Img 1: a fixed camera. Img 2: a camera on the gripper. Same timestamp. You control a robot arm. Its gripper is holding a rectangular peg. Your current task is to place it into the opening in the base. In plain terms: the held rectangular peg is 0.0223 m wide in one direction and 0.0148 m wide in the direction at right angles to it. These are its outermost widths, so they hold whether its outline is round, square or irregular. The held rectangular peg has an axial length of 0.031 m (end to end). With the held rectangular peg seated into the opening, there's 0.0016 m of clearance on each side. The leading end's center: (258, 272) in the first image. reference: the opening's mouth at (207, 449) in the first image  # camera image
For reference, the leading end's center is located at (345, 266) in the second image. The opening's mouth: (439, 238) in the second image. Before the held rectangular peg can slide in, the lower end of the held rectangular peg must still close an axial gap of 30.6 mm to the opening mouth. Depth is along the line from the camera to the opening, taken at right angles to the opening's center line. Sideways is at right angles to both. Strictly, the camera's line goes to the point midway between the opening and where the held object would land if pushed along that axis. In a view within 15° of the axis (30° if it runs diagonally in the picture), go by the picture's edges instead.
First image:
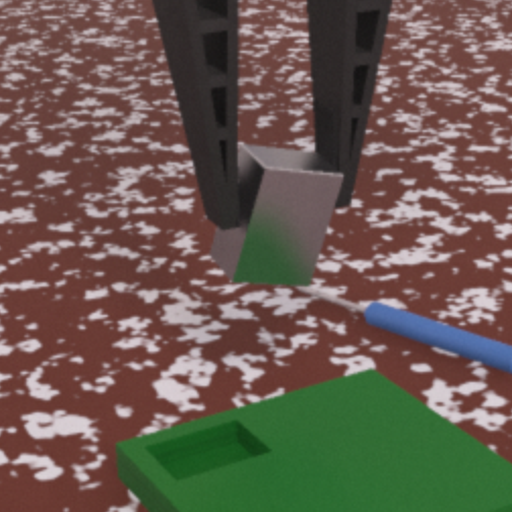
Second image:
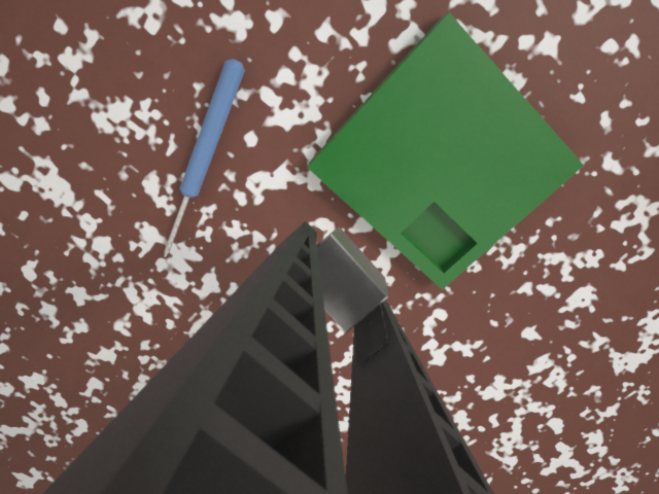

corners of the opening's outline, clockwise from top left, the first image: (143, 447), (236, 419), (272, 451), (176, 481)
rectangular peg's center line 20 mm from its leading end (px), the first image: (279, 200)
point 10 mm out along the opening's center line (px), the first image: (206, 412)
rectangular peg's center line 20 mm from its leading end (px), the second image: (341, 276)
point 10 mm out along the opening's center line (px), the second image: (444, 248)
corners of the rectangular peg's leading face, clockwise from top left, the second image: (308, 256), (339, 228), (383, 276), (351, 304)
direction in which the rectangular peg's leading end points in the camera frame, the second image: [0.09, -0.09, 0.99]
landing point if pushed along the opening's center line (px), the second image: (343, 234)
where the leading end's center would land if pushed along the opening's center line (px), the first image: (262, 379)
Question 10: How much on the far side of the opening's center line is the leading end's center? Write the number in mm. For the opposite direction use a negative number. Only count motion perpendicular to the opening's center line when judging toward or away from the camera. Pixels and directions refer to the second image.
-14.5
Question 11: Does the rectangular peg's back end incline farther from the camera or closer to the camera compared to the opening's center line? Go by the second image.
closer
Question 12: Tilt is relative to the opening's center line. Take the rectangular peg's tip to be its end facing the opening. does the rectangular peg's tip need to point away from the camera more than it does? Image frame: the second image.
no
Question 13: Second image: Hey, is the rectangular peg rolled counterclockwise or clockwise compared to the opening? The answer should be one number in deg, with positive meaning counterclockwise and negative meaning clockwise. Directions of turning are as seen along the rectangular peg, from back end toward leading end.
-4.1
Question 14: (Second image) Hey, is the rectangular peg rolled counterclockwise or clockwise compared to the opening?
clockwise
